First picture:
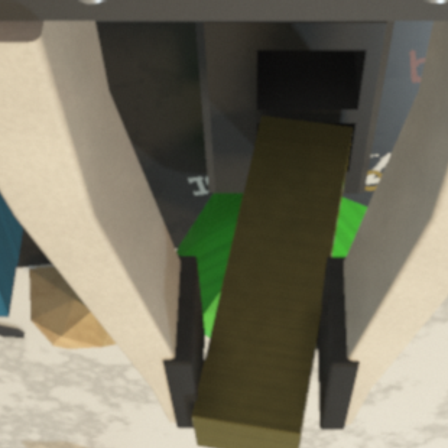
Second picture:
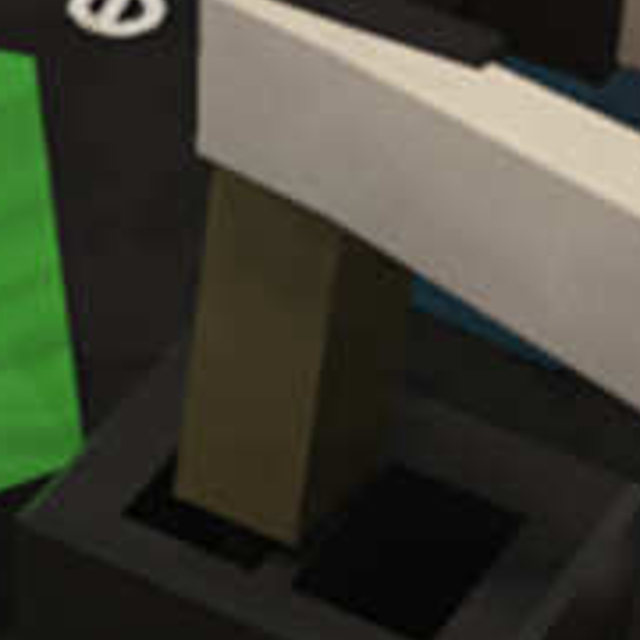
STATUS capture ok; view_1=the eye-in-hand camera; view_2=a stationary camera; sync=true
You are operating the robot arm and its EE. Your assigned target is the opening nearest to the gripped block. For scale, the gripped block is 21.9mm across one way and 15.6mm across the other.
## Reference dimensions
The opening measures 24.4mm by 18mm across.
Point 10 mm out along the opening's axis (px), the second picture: (242, 417)
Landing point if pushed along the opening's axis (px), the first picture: (305, 133)
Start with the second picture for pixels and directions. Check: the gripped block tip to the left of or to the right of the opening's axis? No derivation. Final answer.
Right
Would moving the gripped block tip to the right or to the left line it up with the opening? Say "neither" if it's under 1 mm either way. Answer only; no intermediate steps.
Left
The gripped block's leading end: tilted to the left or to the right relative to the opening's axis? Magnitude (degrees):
Left, 4 deg
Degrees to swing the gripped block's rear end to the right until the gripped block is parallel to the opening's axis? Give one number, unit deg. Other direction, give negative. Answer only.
-4
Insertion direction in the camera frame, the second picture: [0.04, 0.70, 0.72]
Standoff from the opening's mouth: 3.3 mm
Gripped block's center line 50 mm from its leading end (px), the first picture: (270, 315)
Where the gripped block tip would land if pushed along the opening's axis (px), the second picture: (279, 496)
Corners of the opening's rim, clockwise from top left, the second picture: (226, 391), (359, 446), (254, 573), (118, 514)
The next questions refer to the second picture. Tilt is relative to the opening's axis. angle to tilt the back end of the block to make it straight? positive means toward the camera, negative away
+9°
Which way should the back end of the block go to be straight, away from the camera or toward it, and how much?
Toward the camera, 9 degrees.
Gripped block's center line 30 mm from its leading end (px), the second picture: (312, 255)
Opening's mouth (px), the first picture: (304, 148)
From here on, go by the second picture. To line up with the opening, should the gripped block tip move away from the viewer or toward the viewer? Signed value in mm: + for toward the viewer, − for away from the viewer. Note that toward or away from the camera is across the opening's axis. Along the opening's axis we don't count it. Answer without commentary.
-2.5
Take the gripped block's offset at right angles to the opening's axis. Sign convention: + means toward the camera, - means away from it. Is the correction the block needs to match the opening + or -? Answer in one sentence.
The correction is -.
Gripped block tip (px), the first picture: (305, 143)
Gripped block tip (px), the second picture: (280, 476)
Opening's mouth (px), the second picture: (239, 480)
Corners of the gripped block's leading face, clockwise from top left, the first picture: (261, 115), (352, 126), (346, 170), (261, 159)
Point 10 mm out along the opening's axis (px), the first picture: (304, 179)
